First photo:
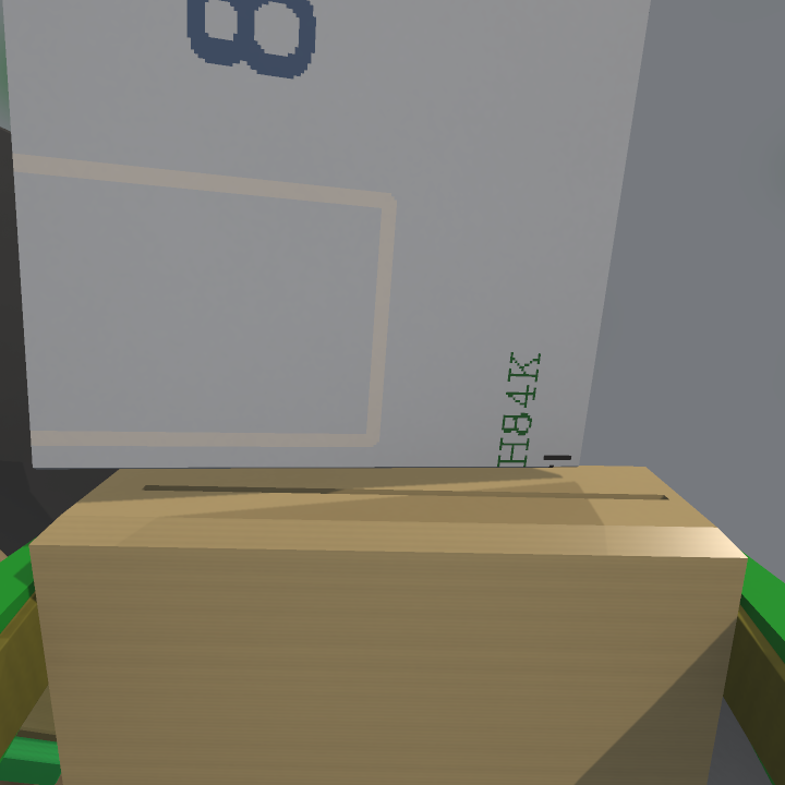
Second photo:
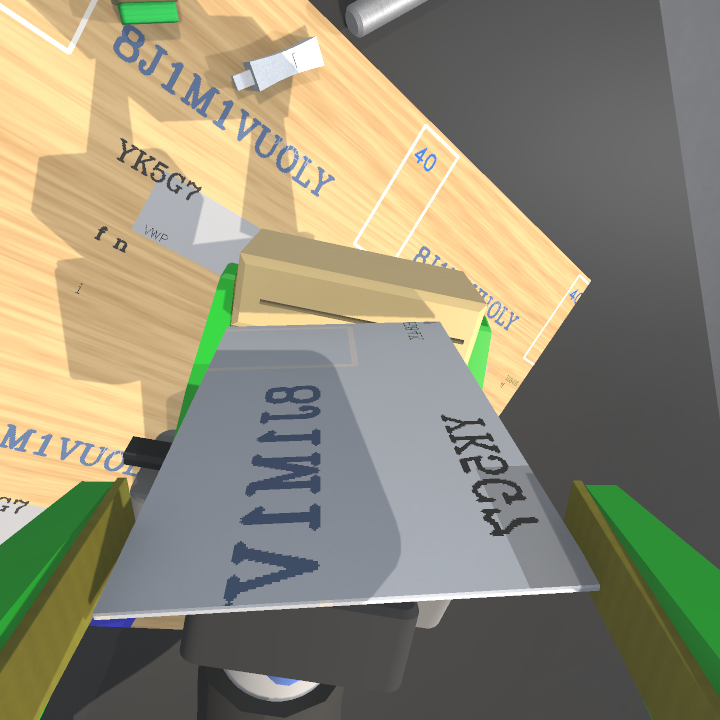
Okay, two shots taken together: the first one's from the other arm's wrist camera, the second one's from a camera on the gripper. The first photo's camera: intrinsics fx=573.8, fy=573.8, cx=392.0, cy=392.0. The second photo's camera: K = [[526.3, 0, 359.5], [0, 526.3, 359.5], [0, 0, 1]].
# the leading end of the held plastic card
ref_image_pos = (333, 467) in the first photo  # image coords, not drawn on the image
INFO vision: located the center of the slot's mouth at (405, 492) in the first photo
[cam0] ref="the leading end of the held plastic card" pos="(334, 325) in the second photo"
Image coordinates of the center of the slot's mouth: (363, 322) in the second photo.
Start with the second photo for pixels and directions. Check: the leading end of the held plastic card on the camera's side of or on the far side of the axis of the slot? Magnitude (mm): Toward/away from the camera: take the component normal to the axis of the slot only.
camera's side, 0.1 mm
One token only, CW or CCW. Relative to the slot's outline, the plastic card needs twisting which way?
CW
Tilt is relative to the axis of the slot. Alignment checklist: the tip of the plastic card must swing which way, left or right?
right
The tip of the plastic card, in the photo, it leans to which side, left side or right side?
left
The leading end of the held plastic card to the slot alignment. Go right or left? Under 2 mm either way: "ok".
right
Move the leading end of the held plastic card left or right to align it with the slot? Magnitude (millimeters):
right, 7.4 mm
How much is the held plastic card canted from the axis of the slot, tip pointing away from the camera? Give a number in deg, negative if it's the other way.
0
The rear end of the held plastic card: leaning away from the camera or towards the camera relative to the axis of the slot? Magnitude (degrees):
0°
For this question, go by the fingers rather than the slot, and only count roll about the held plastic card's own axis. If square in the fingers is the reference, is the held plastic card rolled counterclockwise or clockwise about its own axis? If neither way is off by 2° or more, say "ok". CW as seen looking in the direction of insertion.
ok
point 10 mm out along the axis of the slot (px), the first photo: (407, 399)
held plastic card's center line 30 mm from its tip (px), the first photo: (351, 149)
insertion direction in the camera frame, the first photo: [-0.02, 0.97, 0.23]
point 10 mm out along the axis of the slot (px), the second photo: (364, 336)
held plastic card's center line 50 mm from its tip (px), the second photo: (342, 426)
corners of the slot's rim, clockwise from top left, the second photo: (263, 299), (460, 339), (459, 343), (263, 304)
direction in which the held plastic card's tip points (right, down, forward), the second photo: [-0.07, -0.40, 0.91]
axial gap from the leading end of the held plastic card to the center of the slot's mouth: 3.1 mm
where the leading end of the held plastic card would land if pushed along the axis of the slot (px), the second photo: (335, 321)
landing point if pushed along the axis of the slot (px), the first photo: (333, 496)
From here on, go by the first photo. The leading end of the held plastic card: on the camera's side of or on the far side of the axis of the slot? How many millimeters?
camera's side, 1.0 mm
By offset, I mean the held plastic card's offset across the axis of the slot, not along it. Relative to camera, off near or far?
Near
